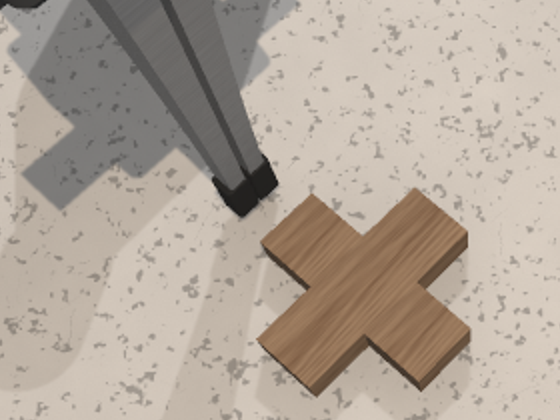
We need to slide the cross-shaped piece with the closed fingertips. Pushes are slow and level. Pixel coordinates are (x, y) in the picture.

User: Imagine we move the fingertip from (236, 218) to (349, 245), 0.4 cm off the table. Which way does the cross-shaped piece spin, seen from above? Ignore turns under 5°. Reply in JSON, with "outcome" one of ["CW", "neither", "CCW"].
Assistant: {"outcome": "CW"}
